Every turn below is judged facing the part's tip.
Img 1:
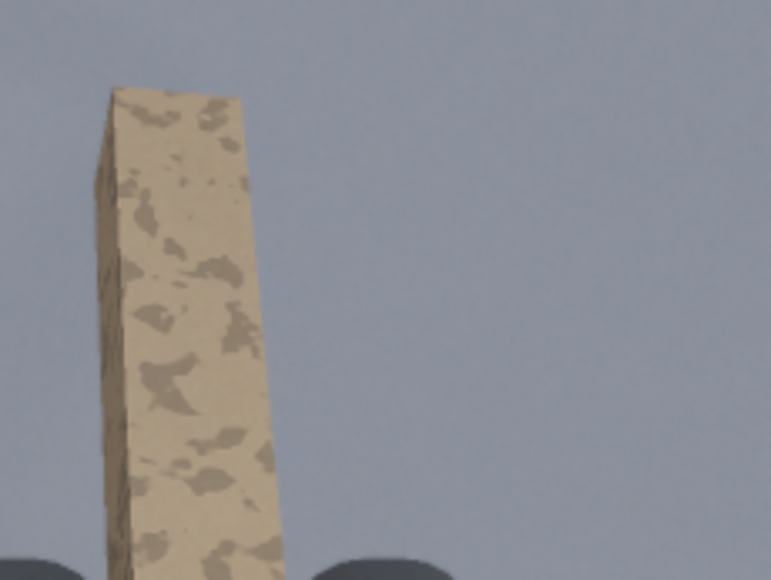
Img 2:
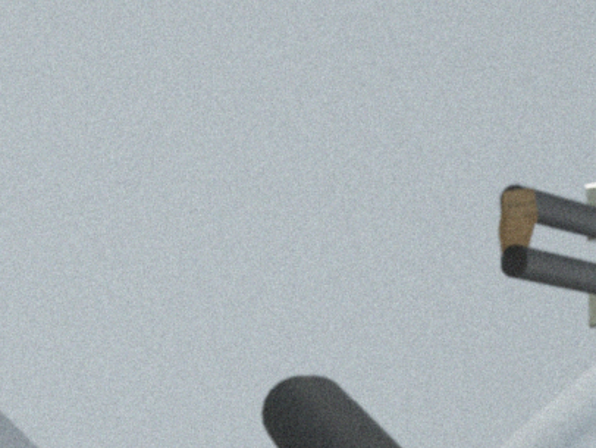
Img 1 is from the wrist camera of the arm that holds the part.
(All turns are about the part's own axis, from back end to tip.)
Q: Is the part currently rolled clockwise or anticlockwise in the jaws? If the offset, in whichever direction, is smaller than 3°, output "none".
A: Anticlockwise
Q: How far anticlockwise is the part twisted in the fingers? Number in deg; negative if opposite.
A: 7
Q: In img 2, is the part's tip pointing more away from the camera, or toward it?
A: Toward
